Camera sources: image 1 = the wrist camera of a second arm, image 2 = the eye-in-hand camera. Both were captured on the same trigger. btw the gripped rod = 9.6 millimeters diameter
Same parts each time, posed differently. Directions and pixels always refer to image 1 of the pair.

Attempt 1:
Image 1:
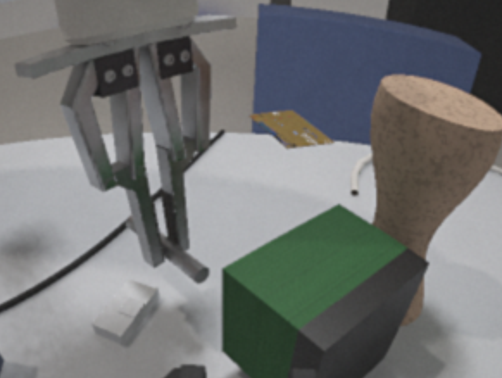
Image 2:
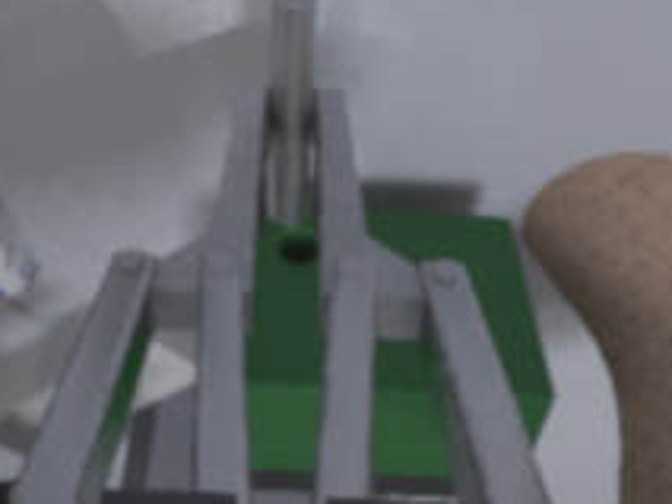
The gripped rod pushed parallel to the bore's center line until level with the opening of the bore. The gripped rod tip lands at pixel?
(239, 306)

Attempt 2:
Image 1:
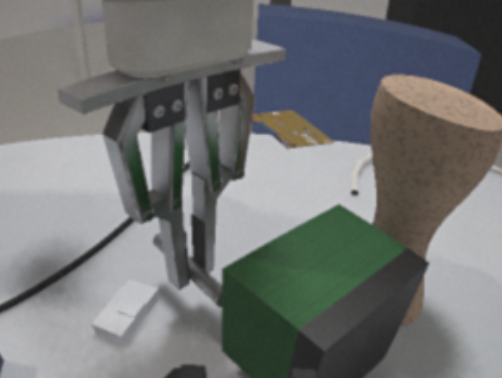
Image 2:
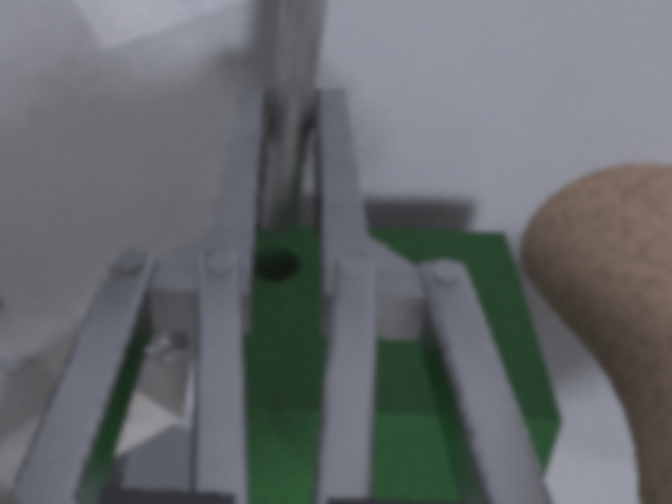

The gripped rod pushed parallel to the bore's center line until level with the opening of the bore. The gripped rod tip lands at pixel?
(245, 316)

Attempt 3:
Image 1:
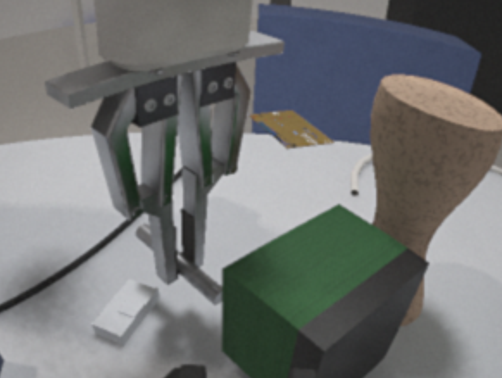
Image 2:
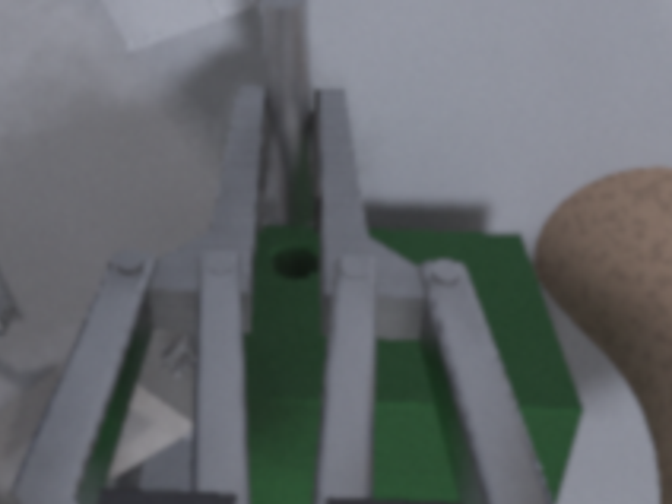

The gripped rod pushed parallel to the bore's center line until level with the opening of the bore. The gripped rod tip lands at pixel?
(243, 317)
